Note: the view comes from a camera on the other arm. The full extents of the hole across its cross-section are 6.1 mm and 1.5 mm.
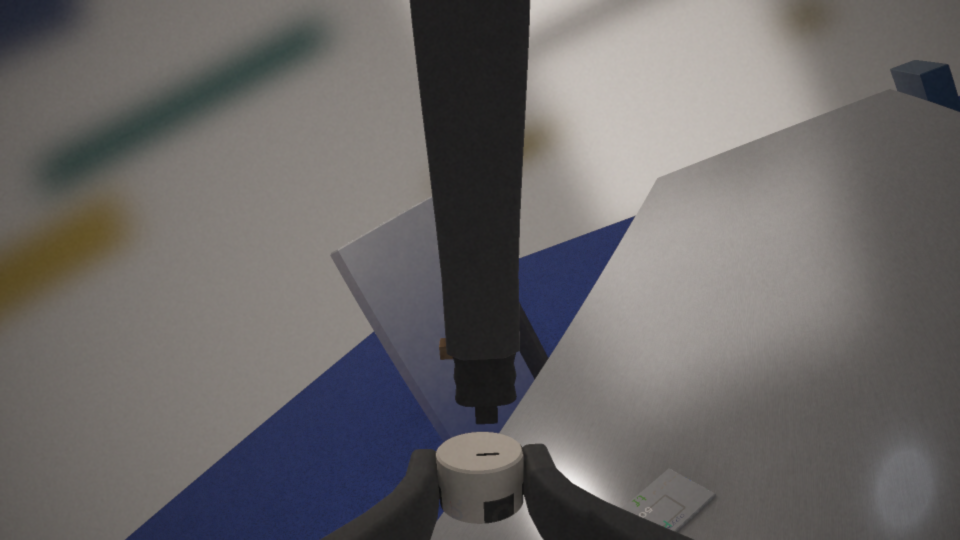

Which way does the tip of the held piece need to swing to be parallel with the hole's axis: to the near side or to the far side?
Near side

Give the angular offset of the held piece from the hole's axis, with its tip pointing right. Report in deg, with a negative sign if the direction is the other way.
0

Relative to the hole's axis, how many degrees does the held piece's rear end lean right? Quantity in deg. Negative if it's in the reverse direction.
0

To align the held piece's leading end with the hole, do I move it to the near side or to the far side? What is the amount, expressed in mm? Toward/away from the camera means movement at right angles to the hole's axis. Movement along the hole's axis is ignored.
2 mm to the far side

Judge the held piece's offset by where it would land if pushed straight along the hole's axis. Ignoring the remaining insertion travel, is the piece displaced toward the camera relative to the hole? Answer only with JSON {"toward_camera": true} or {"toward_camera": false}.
{"toward_camera": true}

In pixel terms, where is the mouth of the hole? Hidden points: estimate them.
(487, 454)

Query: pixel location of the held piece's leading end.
(486, 423)

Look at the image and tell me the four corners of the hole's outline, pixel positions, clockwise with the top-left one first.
(476, 453), (499, 452), (499, 455), (476, 456)

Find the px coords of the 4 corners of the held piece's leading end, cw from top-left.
(475, 422), (497, 421), (498, 423), (475, 424)

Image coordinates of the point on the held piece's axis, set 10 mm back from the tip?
(485, 388)

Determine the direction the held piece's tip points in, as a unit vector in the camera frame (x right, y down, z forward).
[0.04, 0.97, 0.25]

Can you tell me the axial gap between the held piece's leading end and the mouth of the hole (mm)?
10

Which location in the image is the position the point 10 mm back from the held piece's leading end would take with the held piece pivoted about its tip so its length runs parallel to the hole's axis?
(485, 386)

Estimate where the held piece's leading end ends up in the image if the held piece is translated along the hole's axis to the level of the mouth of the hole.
(488, 458)
